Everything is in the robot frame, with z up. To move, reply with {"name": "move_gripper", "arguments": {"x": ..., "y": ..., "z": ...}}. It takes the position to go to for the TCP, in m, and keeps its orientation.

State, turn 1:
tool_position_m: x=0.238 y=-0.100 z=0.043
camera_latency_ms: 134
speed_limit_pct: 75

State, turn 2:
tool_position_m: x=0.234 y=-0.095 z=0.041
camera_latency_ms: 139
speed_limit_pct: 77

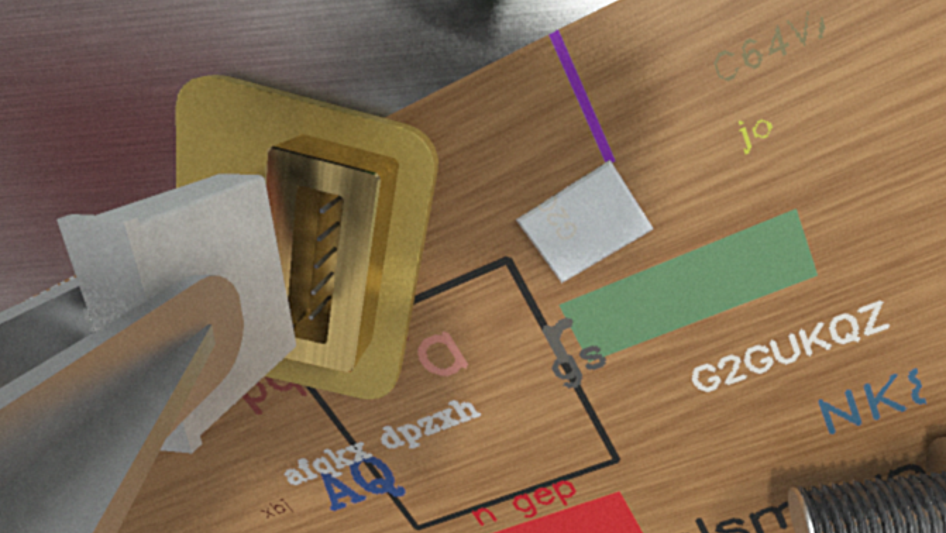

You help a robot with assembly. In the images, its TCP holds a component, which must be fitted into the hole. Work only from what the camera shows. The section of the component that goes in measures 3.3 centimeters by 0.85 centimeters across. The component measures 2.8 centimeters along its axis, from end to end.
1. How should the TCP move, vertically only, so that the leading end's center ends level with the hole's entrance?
{"name": "move_gripper", "arguments": {"x": 0.234, "y": -0.095, "z": 0.032}}

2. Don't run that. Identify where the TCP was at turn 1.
x=0.238 y=-0.100 z=0.043

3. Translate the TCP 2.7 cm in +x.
{"name": "move_gripper", "arguments": {"x": 0.261, "y": -0.095, "z": 0.041}}
